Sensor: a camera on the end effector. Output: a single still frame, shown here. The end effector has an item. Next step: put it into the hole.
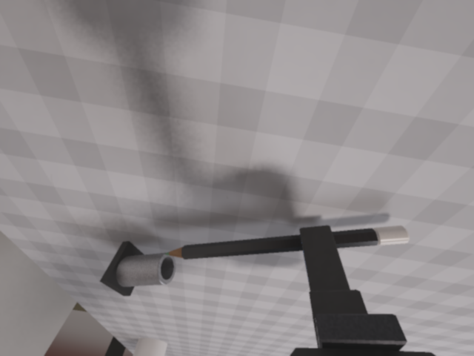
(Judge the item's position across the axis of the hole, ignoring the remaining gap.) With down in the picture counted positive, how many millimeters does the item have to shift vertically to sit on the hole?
9.5 mm

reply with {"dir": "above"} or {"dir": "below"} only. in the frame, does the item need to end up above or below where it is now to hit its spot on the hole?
{"dir": "below"}

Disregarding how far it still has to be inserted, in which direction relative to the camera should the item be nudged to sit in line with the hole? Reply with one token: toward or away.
away

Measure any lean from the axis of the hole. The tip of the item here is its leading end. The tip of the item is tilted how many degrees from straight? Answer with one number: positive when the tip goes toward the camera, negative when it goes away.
+2°

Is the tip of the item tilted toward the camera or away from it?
toward

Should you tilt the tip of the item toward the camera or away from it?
away
